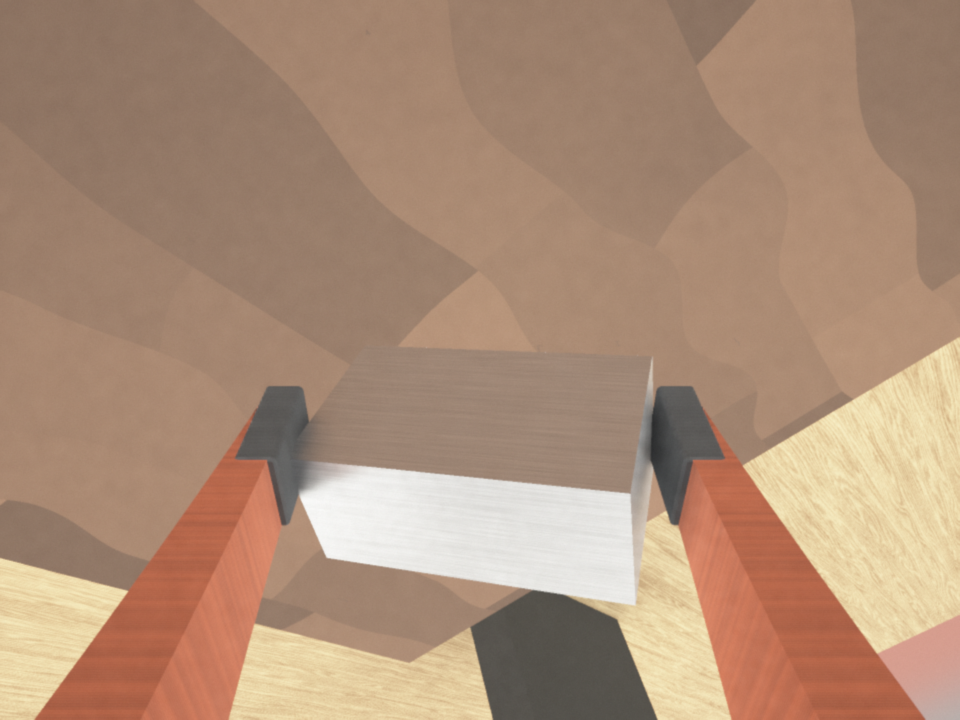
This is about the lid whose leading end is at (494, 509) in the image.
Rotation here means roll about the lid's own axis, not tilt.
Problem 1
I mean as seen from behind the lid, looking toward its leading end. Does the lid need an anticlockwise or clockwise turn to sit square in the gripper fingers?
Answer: anticlockwise
